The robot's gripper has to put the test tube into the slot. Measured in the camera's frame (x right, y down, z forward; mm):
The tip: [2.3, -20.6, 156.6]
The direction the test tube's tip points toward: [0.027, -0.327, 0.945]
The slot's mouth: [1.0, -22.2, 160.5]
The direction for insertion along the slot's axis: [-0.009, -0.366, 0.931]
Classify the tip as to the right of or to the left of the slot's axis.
right
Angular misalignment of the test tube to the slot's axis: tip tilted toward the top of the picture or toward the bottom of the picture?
down
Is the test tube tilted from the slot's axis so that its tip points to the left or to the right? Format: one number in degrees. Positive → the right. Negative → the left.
2
